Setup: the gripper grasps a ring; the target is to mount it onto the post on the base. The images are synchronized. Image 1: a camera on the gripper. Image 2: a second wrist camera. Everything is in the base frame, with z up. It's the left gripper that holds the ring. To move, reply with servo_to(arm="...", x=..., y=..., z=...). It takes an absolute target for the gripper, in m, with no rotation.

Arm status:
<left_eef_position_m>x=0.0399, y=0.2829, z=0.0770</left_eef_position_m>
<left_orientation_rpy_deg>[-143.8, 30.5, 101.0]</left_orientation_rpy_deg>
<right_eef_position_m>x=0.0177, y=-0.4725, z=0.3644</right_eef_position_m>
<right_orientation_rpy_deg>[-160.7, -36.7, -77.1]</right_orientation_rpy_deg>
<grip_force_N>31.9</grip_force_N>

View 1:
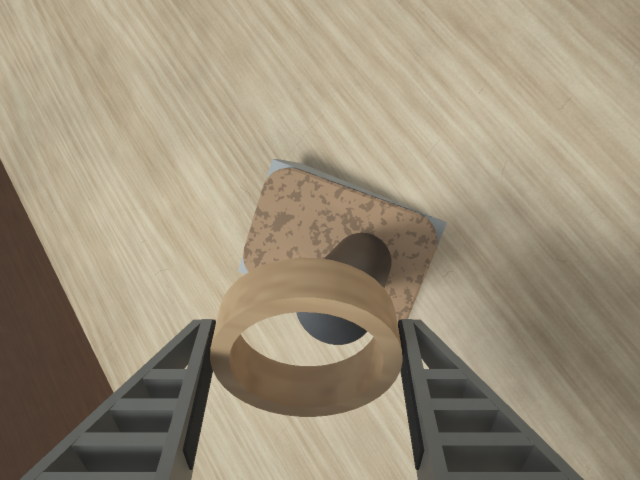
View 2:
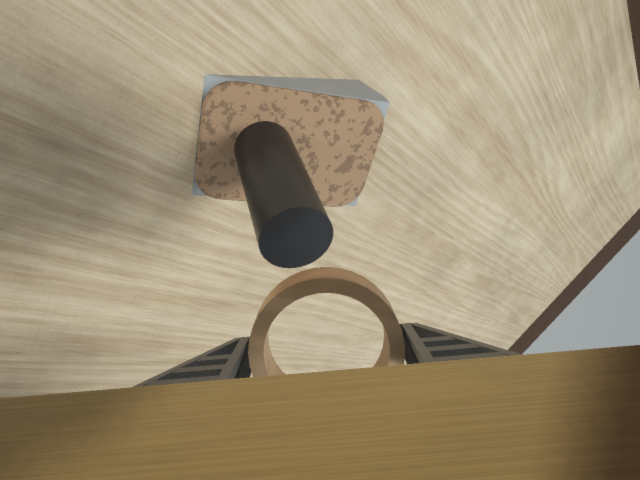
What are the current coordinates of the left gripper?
x=0.0399, y=0.2829, z=0.0770
